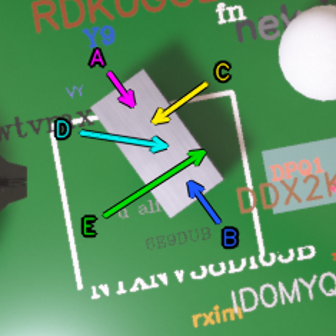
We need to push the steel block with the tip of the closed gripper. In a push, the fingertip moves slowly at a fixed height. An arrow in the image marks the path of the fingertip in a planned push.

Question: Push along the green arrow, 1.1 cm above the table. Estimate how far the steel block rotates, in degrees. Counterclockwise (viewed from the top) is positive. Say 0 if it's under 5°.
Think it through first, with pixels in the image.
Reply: The push goes from (105, 215) to (202, 152).
In the image, it goes mostly right.
The center of mass is at (160, 144).
The push's line passes below the center of mass.
Pushing right, below the center of mass, turns it counterclockwise.
Answer: 52
